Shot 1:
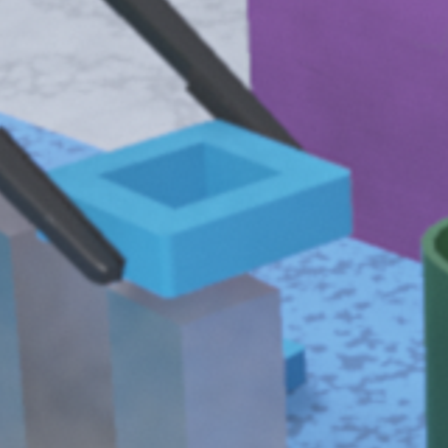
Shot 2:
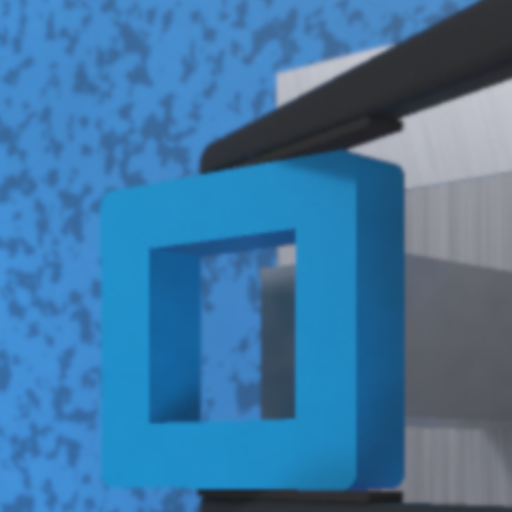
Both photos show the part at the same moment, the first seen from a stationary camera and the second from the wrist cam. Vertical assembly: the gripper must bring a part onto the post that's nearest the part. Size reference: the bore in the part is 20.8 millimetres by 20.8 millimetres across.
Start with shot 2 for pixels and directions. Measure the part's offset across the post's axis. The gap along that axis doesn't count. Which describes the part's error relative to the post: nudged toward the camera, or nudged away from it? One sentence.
It's nudged away from the camera.

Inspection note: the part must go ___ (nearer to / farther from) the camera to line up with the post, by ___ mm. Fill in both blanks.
Nearer to, 1 mm

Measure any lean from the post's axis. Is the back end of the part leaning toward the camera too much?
Yes
